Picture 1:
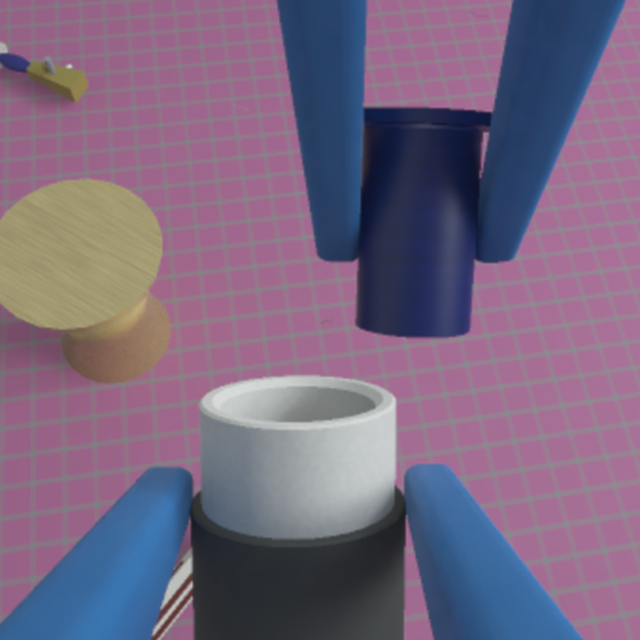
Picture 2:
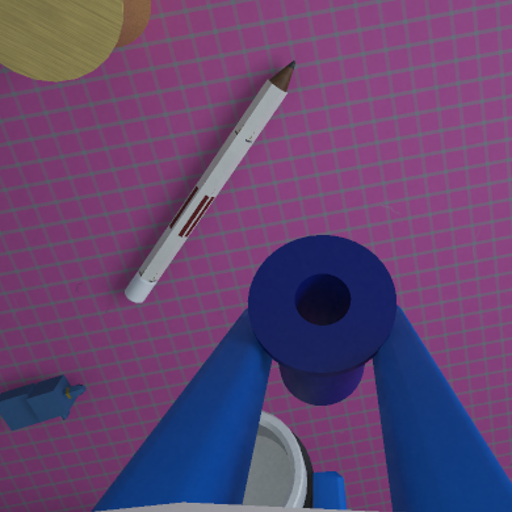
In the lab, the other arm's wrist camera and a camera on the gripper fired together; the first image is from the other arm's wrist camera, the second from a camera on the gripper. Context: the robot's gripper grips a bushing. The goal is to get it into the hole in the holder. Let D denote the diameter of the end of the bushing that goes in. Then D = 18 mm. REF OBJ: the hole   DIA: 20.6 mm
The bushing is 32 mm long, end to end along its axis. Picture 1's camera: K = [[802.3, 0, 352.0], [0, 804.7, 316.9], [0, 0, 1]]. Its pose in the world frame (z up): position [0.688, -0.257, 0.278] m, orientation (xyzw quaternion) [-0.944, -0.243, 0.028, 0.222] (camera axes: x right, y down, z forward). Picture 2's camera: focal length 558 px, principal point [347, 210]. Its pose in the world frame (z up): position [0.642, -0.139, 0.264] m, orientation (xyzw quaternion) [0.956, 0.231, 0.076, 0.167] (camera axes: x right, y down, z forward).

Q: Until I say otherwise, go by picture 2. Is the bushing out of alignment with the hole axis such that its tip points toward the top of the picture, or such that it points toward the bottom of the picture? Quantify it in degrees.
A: up, 1 deg
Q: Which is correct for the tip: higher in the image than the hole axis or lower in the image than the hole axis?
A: higher
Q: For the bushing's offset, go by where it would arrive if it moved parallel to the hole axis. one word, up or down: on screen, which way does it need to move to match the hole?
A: down
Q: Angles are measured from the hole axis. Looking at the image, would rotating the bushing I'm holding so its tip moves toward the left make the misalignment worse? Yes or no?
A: Yes
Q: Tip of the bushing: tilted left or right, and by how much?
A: Left by 2°
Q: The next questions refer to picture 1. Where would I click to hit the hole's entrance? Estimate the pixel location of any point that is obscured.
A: [298, 397]
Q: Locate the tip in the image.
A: [412, 326]
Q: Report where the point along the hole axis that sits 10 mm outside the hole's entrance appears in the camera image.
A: [297, 323]
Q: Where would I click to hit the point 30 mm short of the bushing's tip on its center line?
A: [422, 129]
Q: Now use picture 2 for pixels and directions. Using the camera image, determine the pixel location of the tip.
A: [322, 362]
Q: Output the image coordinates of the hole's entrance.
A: [238, 473]
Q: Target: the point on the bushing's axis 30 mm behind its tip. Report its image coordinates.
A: [322, 304]
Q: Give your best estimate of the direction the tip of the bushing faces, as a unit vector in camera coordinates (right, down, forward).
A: [-0.04, 0.55, 0.84]
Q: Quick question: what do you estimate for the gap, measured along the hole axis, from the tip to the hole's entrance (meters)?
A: 0.006 m
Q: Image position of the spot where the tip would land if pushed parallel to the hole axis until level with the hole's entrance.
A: [322, 371]
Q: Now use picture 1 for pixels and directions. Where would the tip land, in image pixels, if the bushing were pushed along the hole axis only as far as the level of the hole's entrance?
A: [411, 364]
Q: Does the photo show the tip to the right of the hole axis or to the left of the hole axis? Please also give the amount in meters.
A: right, 0.016 m
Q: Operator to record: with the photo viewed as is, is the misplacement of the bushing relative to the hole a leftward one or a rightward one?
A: Rightward
